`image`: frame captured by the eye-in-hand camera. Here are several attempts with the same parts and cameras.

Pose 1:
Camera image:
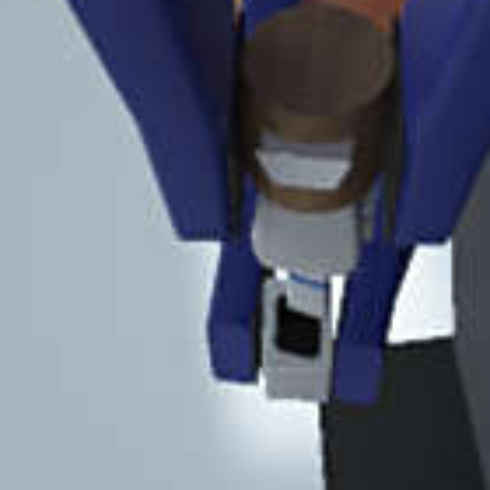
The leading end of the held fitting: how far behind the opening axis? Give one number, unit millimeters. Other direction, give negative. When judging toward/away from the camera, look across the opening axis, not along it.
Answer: 0.1
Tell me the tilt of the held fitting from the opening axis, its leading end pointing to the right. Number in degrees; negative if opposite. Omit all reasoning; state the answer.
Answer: 0.4
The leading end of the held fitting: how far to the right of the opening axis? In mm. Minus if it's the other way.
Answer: 2.2
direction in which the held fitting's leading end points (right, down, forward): [-0.02, 0.60, 0.80]
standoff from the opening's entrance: 17.9 mm

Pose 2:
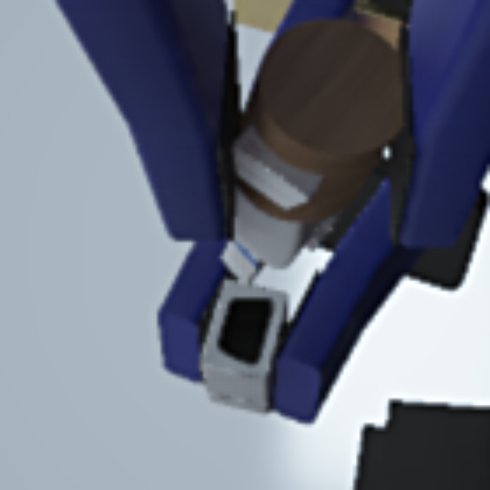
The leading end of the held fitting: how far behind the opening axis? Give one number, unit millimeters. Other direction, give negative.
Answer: 6.7
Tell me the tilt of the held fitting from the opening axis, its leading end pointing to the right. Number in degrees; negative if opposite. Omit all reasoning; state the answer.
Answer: -13.7
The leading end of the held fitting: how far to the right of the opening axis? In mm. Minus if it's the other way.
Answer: 2.6
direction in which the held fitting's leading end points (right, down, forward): [-0.27, 0.41, 0.87]
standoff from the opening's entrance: 19.3 mm

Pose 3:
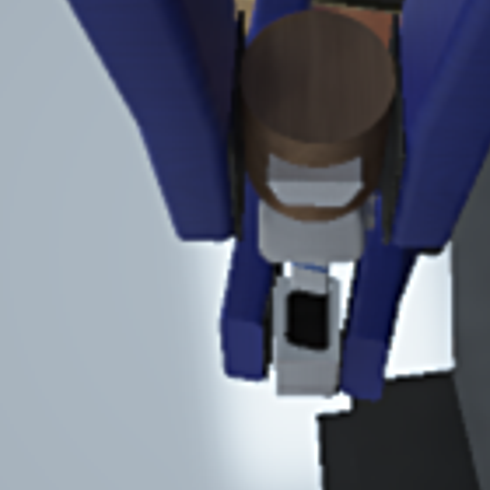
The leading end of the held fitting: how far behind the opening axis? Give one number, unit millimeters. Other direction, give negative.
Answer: 0.0
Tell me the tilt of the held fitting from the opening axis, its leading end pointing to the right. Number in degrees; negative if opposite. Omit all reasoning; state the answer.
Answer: 0.0
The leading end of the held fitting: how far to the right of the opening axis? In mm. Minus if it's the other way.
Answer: 0.0
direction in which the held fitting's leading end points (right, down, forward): [-0.02, 0.47, 0.88]
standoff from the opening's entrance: 24.4 mm

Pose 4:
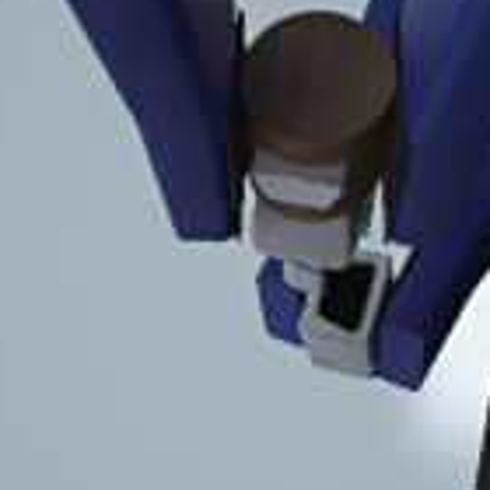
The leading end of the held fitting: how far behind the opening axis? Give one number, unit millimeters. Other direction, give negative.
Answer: 3.2
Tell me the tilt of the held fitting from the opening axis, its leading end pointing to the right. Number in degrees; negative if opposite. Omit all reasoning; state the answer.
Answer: -8.4
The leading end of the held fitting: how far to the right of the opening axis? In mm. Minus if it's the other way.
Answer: -5.2
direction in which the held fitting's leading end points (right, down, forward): [-0.02, 0.47, 0.88]
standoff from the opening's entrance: 9.9 mm

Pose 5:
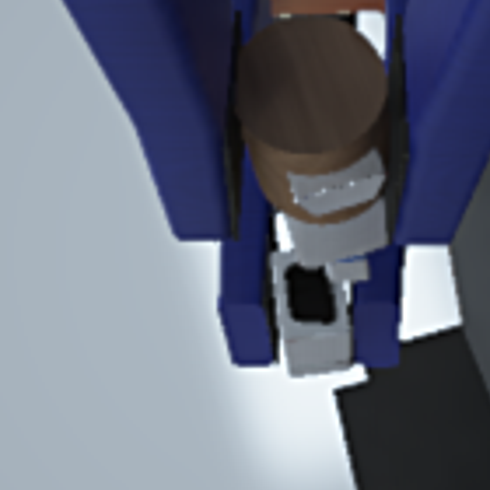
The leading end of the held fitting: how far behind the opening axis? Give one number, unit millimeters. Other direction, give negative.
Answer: 1.4
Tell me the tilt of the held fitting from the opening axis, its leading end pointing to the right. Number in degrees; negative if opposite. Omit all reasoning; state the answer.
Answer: 4.1
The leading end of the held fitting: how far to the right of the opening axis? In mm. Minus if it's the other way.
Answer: 6.6
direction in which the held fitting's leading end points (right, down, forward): [0.11, 0.42, 0.90]
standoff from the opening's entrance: 11.9 mm

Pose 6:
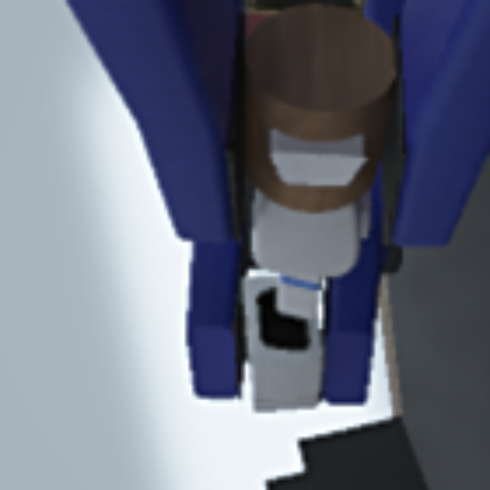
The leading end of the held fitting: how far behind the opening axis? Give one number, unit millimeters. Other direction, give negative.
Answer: 1.1
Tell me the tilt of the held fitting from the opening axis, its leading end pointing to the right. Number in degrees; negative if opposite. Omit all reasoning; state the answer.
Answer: -1.3
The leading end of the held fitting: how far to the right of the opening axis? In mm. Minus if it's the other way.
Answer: 2.6
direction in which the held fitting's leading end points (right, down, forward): [-0.07, 0.62, 0.78]
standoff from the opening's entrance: 8.3 mm

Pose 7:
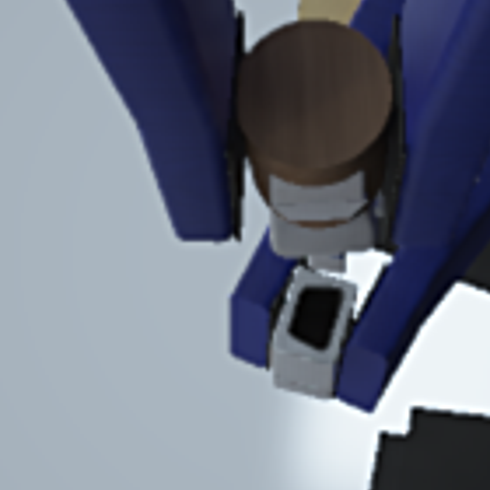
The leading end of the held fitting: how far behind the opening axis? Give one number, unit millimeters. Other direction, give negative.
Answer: 4.0
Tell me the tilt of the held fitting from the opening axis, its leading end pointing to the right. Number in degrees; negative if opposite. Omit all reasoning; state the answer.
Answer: 3.6
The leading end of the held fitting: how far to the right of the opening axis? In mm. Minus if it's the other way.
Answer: 1.2
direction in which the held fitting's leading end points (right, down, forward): [0.05, 0.36, 0.93]
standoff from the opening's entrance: 23.6 mm
